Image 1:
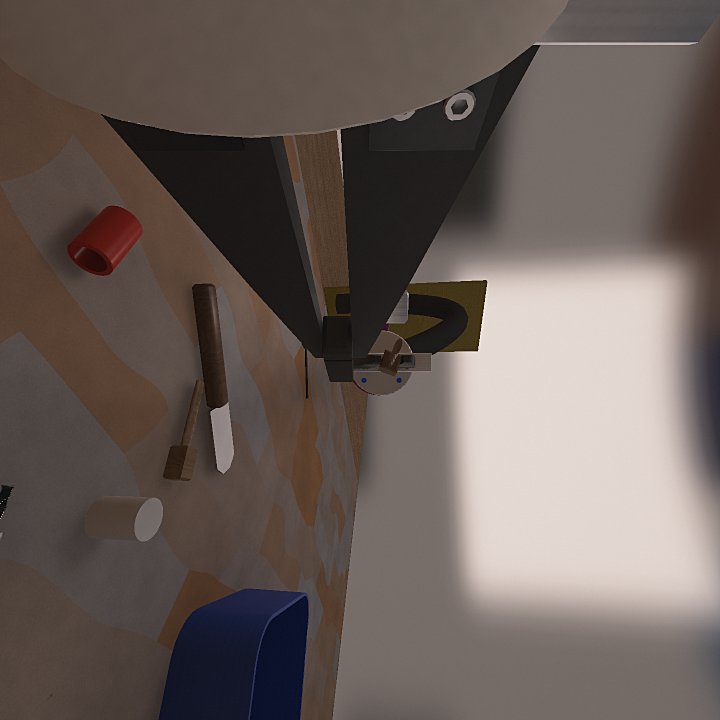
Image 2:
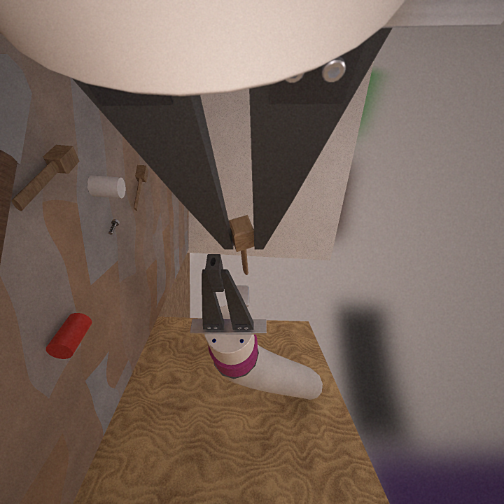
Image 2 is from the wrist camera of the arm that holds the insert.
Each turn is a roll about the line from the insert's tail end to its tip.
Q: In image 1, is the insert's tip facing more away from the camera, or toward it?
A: Toward
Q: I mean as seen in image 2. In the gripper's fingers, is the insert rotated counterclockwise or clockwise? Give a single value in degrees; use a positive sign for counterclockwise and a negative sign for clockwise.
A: 20
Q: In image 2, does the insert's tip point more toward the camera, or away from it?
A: Away
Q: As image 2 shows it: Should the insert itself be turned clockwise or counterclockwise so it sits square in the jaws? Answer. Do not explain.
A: Clockwise
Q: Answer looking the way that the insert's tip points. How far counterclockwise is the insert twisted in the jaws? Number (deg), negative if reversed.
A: 20
